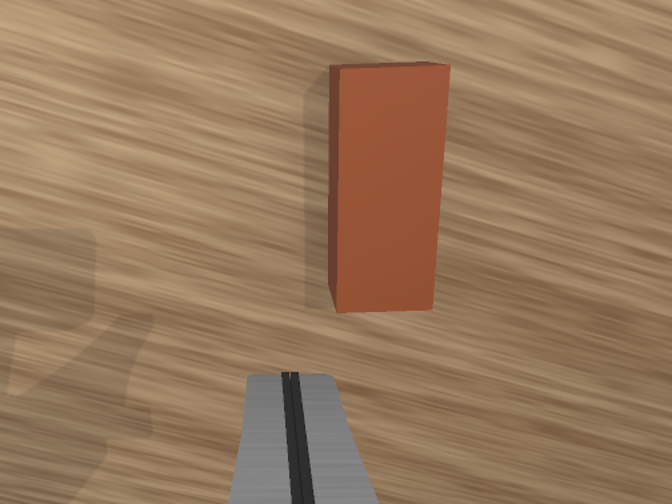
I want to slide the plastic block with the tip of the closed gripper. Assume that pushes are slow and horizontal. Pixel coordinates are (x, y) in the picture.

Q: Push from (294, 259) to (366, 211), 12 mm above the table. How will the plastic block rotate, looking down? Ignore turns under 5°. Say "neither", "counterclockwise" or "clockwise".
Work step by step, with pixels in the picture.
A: In the picture, it goes mostly right.
The center of mass is at (381, 188).
The push's line passes below the center of mass.
Pushing right, below the center of mass, turns it counterclockwise.
Answer: counterclockwise
